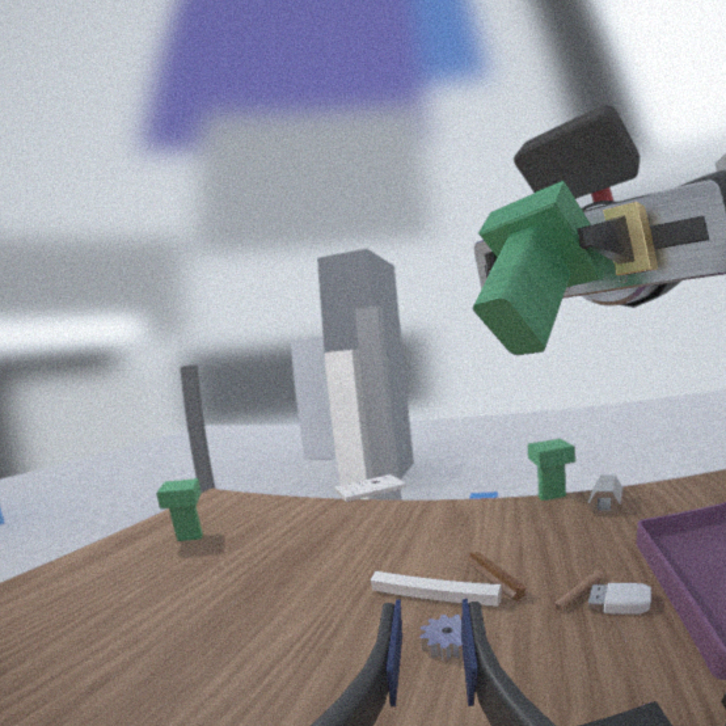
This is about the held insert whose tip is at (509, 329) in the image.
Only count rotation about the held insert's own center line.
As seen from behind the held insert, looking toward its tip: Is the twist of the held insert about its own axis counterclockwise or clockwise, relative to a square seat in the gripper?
Clockwise

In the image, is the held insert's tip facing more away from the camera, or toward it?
Toward

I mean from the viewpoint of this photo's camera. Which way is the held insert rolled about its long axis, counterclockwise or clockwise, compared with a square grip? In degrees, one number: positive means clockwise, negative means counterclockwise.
-4

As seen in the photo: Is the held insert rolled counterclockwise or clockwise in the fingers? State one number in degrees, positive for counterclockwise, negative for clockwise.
4

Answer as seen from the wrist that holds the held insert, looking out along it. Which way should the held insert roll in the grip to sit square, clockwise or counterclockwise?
Counterclockwise
